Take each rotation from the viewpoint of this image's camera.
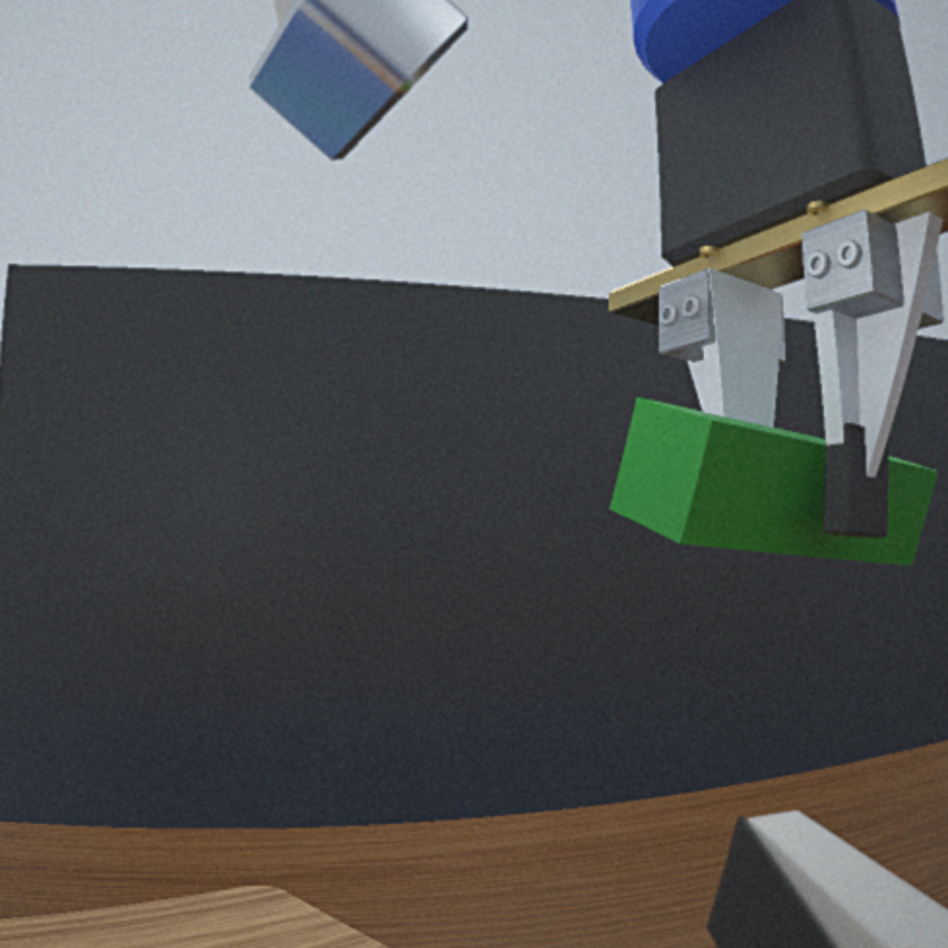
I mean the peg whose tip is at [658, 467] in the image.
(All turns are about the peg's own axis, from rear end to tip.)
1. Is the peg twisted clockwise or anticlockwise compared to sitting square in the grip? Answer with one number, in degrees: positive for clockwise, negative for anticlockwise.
18

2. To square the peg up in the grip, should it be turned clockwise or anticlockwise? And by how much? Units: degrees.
anticlockwise, 18°
